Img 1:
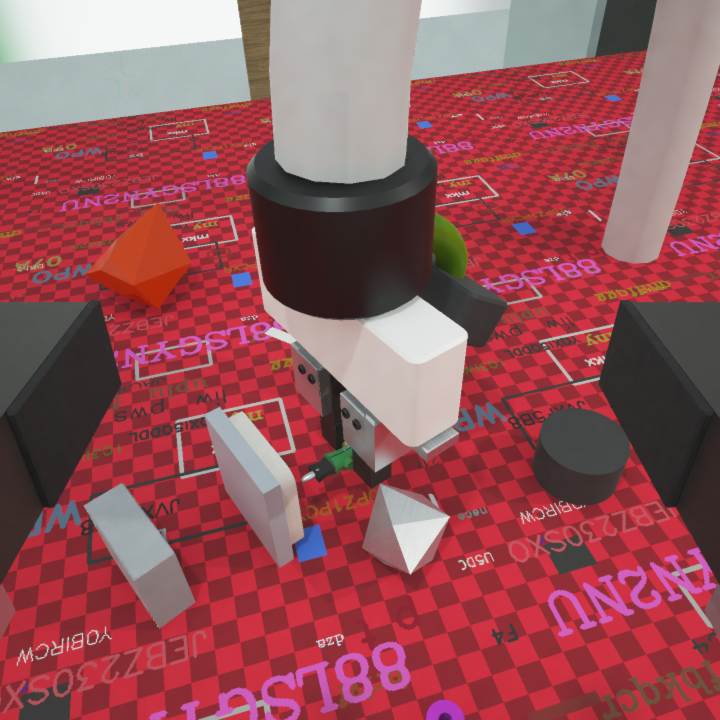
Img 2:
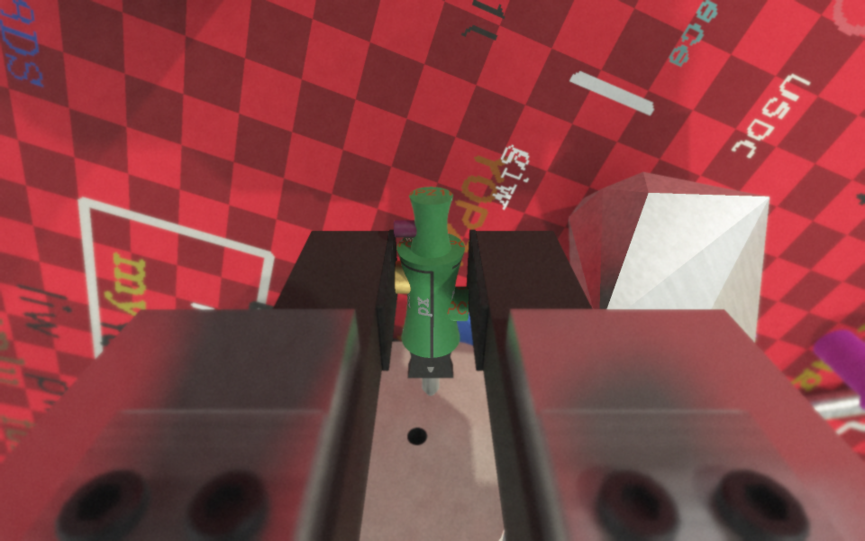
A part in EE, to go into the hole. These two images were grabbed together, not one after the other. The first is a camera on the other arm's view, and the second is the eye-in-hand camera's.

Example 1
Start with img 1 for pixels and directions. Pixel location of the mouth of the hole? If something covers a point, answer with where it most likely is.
(280, 482)
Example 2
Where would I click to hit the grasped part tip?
(301, 481)
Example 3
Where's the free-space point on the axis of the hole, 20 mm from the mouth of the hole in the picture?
(316, 461)
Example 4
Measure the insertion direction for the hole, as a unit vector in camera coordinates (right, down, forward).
[-0.81, 0.41, -0.42]
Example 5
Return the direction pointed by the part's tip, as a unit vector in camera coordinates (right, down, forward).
[-0.81, 0.41, -0.42]
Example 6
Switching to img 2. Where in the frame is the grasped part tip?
(430, 392)
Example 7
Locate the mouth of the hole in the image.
(417, 436)
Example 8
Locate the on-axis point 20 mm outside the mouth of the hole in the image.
(415, 372)
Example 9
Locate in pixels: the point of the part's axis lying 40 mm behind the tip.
(431, 226)
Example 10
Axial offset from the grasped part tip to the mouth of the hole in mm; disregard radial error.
9.6 mm
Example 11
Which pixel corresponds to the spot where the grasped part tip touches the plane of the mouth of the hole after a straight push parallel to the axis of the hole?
(430, 420)
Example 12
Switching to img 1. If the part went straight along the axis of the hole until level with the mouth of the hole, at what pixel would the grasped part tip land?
(284, 491)
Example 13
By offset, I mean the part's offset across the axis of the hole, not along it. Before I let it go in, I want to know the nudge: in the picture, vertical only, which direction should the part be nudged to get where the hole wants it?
Up
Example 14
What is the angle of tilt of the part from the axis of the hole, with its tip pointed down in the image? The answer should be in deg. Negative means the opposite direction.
0.0
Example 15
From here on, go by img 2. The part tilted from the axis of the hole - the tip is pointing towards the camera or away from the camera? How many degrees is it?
Away, 0.1°
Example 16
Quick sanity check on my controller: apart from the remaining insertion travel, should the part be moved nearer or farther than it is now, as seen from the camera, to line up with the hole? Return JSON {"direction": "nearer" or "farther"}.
{"direction": "nearer"}
